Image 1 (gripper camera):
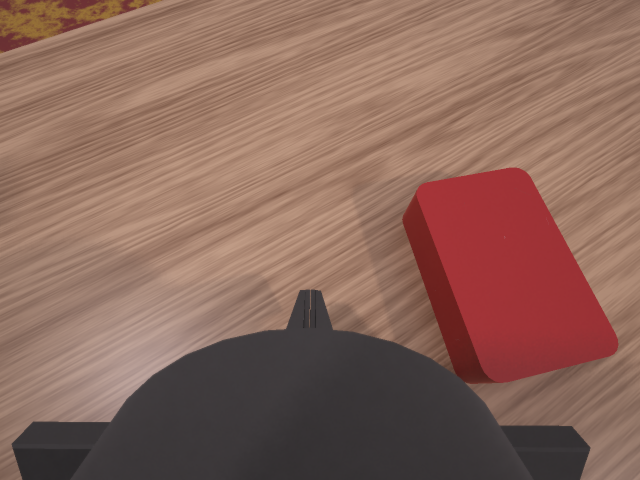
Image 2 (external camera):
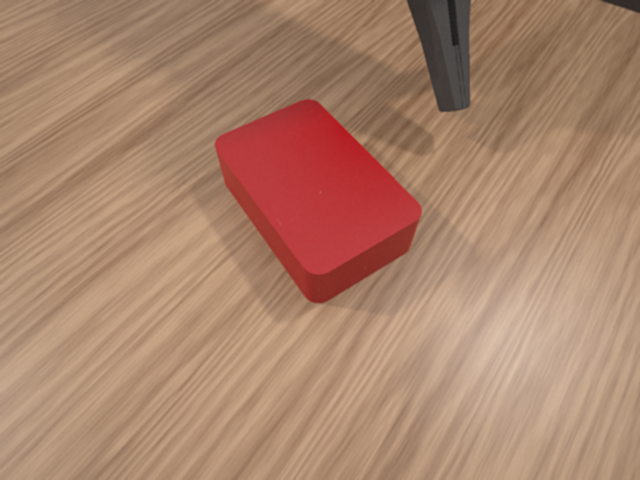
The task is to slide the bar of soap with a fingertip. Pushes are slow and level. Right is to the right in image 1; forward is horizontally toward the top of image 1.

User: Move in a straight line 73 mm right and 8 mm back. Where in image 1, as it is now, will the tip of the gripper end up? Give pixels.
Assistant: [497, 329]

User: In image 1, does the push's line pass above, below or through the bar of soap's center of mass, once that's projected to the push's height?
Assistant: Below it

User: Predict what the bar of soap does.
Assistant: It slides, and turns counterclockwise by about 20° (seen from above).

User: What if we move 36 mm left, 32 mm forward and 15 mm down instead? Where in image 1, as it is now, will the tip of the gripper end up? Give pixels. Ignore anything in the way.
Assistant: [233, 245]
